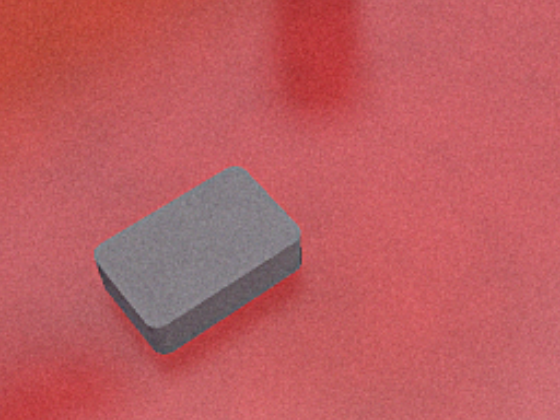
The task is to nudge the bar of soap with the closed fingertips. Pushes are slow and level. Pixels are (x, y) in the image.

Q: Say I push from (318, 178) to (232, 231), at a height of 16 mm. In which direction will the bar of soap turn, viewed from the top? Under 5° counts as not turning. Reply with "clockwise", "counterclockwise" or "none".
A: none
